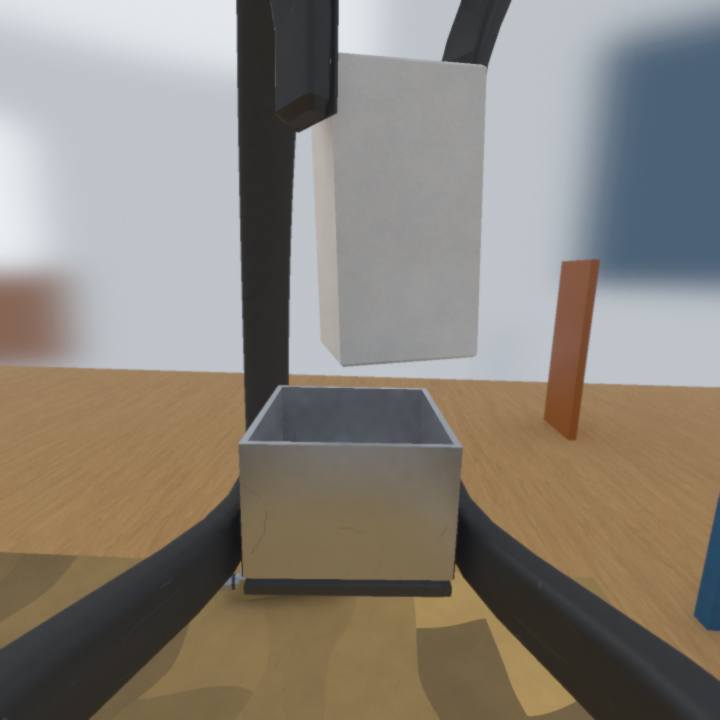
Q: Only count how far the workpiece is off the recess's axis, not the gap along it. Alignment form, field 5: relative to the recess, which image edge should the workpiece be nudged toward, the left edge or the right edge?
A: Left edge
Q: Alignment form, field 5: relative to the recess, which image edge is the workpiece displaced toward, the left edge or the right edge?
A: Right edge
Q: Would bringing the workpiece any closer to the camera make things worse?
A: No
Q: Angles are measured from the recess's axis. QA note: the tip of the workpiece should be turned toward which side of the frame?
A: Left
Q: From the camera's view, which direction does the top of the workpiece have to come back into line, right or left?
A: Right
